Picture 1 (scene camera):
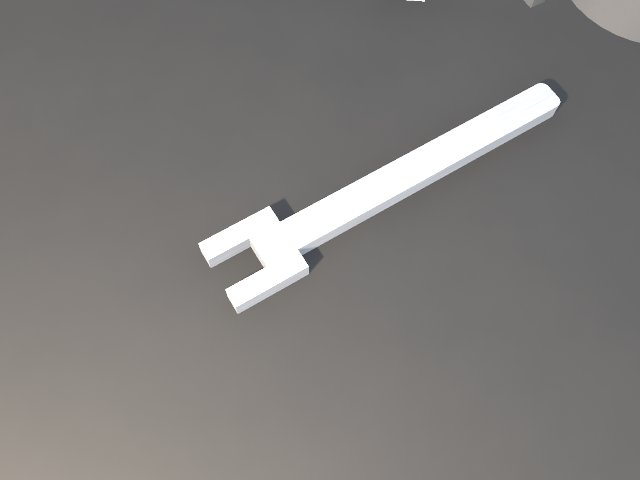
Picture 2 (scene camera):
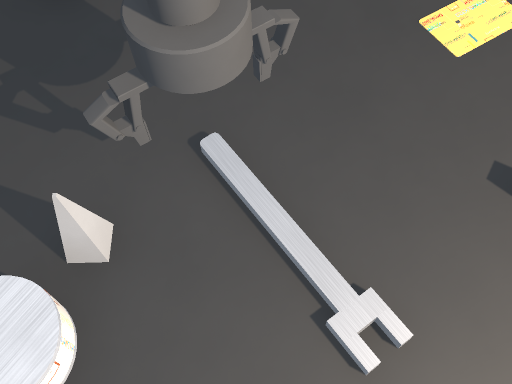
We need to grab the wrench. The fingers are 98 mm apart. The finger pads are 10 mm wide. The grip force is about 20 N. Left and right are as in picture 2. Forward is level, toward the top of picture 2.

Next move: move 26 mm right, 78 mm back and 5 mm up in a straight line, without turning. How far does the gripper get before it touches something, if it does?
All the way
